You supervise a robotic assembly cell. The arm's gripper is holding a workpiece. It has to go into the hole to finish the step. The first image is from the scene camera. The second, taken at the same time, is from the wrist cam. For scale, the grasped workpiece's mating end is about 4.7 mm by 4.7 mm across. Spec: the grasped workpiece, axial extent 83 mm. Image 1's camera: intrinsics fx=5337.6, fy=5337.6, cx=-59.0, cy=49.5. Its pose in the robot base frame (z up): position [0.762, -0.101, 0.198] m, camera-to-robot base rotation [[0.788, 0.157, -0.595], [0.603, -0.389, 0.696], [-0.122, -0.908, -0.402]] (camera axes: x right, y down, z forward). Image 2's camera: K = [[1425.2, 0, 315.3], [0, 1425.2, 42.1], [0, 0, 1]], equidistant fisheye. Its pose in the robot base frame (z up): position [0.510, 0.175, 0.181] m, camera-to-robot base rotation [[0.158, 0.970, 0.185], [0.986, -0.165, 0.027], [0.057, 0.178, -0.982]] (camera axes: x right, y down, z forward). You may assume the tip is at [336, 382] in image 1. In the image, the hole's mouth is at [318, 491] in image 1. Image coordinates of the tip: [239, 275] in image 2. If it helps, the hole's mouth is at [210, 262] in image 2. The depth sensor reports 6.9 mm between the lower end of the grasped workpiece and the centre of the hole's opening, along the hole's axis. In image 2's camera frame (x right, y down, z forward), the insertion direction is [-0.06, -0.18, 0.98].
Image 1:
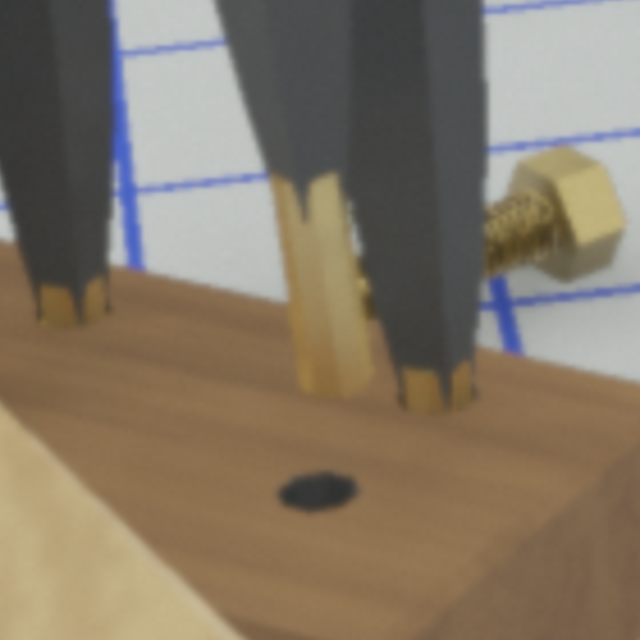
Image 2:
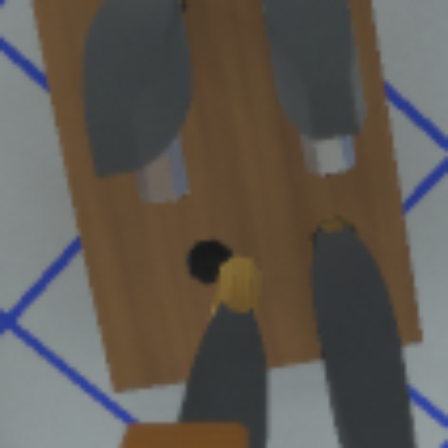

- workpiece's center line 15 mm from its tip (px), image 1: [309, 194]
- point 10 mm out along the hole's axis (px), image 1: [304, 365]
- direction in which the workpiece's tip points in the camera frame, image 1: [0.16, 0.88, 0.44]
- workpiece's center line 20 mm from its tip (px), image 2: [229, 341]
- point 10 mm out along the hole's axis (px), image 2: [208, 290]
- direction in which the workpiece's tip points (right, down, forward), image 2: [0.00, -0.18, 0.98]
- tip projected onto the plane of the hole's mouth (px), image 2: [239, 256]
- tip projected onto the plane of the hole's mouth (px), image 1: [345, 468]

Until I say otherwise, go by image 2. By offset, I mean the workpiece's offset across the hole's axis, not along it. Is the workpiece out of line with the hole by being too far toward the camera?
Yes

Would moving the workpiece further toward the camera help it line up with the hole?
No

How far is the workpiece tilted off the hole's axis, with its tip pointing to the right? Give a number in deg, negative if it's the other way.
3

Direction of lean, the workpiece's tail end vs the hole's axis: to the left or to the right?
left
